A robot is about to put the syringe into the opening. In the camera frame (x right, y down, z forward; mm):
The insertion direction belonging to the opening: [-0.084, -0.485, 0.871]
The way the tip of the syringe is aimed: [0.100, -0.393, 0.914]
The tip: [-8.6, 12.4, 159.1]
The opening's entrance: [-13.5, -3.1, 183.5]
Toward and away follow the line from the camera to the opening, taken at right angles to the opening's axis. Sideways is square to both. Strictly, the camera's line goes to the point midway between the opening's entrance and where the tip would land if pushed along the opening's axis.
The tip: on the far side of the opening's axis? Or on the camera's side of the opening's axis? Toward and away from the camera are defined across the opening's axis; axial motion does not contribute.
Far side
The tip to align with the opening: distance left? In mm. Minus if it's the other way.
2
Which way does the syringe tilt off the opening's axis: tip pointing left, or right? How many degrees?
Right, 10°
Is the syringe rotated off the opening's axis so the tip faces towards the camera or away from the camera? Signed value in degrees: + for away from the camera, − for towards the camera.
6
